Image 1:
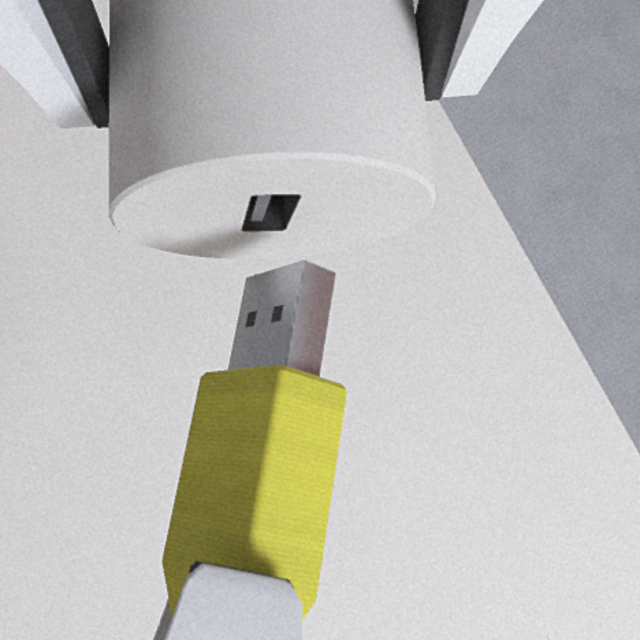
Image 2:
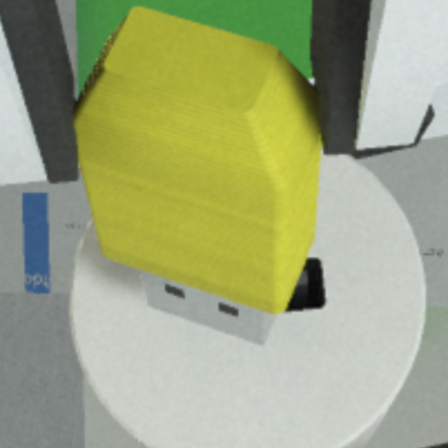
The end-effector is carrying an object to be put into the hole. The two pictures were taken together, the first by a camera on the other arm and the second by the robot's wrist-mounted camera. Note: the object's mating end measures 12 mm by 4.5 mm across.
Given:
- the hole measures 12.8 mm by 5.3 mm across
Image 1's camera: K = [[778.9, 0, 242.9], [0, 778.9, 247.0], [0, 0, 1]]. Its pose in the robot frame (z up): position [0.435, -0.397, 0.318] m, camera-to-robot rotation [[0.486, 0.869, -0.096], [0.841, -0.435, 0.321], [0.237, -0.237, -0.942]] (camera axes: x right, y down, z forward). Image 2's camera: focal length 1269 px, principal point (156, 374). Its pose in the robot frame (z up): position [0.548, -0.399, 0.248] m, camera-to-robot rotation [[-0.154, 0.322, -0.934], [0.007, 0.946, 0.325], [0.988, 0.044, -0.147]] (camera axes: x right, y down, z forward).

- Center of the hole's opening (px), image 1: (269, 214)
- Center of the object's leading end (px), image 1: (289, 273)
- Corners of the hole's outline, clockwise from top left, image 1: (250, 194), (302, 194), (285, 231), (240, 231)
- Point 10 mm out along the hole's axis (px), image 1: (274, 304)
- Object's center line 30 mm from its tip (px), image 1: (238, 554)
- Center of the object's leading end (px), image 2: (213, 306)
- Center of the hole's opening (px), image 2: (259, 289)
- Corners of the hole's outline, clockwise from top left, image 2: (193, 270), (321, 256), (327, 308), (198, 321)
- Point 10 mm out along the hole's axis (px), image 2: (257, 264)
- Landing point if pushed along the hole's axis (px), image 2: (216, 318)
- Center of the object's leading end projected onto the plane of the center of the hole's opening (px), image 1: (286, 226)

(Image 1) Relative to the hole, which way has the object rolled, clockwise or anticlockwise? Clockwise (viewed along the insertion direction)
Clockwise

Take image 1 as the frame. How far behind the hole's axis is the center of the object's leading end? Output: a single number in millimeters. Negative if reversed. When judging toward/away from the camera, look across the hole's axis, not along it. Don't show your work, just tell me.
4.9

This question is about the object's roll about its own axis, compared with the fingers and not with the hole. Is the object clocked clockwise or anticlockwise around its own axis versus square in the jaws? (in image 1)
Clockwise

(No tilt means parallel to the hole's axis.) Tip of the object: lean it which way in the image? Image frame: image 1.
Left

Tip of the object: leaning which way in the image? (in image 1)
Right

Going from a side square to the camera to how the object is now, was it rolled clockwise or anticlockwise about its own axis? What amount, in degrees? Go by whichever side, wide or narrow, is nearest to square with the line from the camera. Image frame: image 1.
Clockwise, 32°
